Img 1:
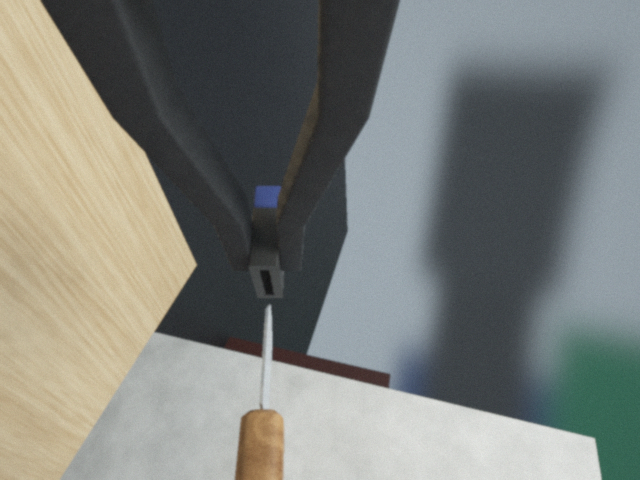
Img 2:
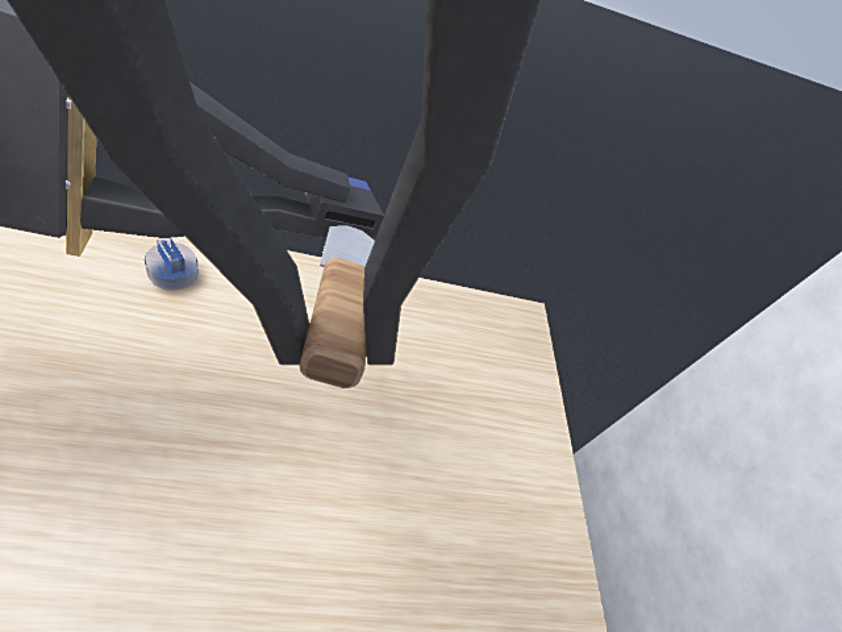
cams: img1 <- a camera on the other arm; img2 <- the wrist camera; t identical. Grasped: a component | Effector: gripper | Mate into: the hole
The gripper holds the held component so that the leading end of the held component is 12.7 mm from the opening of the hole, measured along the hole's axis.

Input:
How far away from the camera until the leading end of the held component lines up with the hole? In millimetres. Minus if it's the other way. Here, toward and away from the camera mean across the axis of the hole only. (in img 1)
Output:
2
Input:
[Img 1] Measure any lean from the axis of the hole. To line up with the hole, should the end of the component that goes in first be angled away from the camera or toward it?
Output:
toward
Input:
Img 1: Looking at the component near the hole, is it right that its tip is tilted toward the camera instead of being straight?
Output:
No
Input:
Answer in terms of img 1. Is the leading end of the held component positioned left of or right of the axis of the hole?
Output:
Right
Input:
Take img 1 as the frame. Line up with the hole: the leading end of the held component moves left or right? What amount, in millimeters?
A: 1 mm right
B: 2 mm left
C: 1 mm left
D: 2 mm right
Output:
B
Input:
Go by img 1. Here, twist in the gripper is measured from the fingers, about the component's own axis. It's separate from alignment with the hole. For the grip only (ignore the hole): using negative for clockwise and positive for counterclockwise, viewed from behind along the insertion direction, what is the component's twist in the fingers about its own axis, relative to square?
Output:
-21°
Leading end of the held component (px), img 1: x=270, y=310
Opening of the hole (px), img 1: x=267, y=283
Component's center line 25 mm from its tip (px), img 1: x=266, y=365
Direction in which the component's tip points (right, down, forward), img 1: [-0.03, -0.68, 0.73]
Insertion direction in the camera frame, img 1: [0.00, -0.87, 0.49]
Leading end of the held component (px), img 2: x=354, y=228
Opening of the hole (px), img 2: x=350, y=220
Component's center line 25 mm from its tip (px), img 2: x=350, y=252
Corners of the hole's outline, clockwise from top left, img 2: x=327, y=211, x=376, y=221, x=373, y=228, x=324, y=218
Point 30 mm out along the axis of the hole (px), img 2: x=365, y=253
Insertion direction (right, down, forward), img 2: [-0.30, -0.64, 0.71]
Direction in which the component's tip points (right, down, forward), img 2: [-0.02, -0.56, 0.83]
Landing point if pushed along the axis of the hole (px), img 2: x=348, y=215
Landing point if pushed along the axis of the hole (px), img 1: x=271, y=281
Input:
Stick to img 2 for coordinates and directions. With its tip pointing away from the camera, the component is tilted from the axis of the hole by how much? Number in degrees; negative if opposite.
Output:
13
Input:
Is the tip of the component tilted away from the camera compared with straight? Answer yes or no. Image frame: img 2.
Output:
yes
